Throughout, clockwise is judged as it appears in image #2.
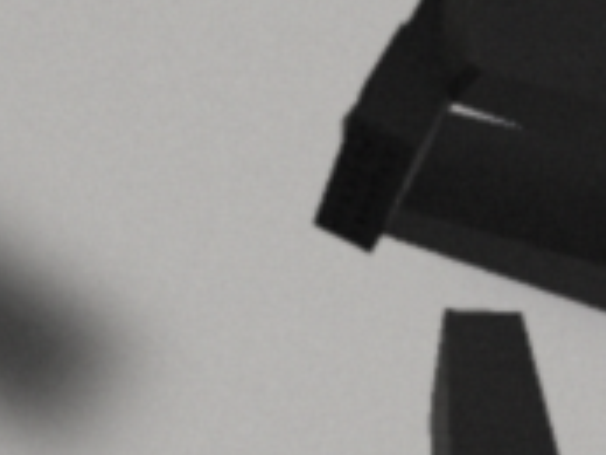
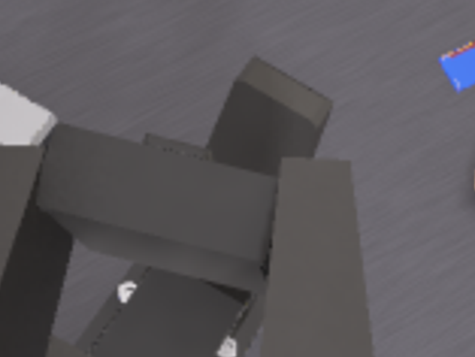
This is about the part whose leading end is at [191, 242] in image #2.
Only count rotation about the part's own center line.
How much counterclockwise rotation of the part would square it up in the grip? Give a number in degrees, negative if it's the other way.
12
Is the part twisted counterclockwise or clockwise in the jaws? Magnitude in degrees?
Clockwise, 12°
